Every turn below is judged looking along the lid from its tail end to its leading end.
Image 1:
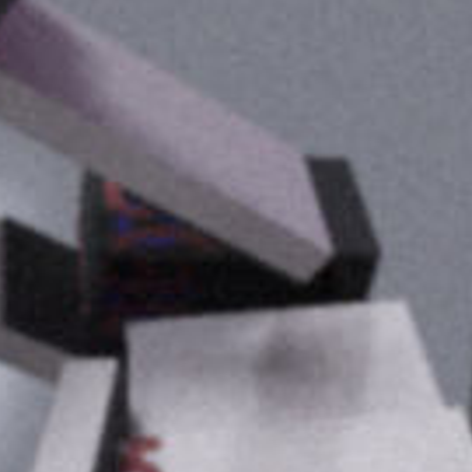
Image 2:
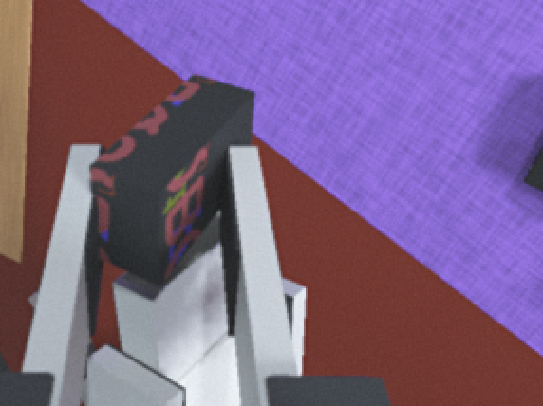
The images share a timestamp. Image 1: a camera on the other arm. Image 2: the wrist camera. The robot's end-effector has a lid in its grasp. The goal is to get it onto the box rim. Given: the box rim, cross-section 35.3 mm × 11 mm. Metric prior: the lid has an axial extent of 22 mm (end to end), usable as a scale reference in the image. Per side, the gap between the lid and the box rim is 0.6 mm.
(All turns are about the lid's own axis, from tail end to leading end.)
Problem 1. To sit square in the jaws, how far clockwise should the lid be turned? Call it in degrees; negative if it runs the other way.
-30
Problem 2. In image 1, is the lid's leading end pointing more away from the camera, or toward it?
Toward
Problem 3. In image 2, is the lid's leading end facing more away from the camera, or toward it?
Away
